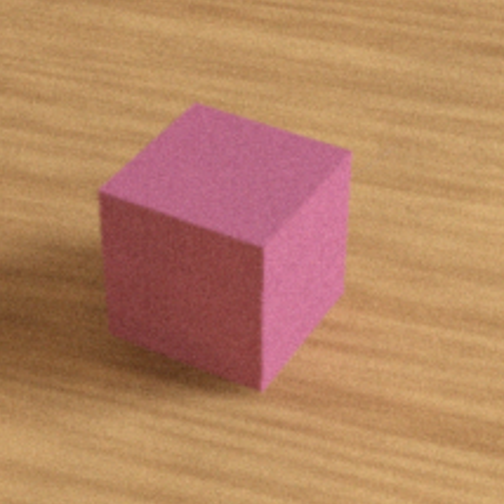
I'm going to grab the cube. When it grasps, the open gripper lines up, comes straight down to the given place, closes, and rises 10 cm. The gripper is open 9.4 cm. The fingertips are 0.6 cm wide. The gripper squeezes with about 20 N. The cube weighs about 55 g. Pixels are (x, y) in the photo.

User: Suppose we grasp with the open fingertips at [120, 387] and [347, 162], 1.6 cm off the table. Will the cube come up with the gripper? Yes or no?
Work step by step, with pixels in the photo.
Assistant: Way in: clear.
The fingers overlap it by 2.3 cm from their tips.
Width at the pads: 3.9 cm
Once gripped, the pads press on it head-on.
Weight: about 55 g
Center of mass: [227, 244], 0.5 cm horizontally from the middle of where it's gripped
The pads can hold that.
Answer: Yes
